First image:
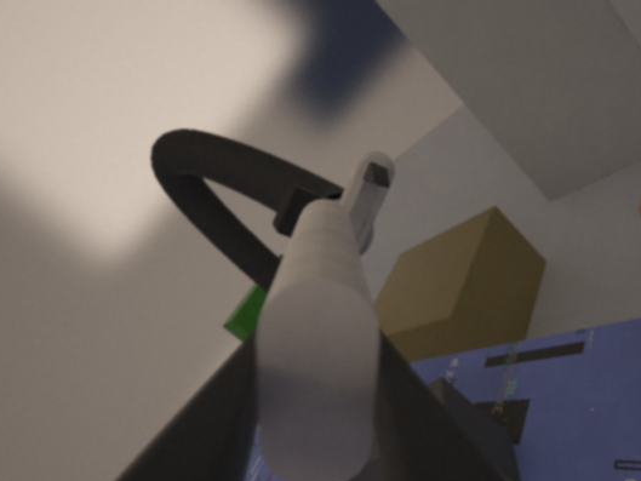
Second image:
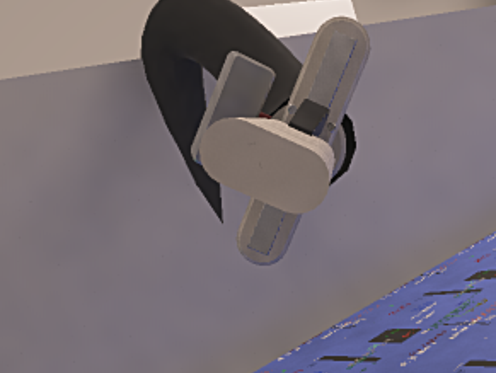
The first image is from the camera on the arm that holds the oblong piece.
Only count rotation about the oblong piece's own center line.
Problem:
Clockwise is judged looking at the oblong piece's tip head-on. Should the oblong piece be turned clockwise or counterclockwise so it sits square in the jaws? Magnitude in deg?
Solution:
0°
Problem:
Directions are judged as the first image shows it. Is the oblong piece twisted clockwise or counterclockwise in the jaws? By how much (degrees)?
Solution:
0°
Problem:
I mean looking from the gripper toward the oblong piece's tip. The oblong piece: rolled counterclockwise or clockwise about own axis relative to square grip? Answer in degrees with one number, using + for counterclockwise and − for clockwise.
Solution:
0
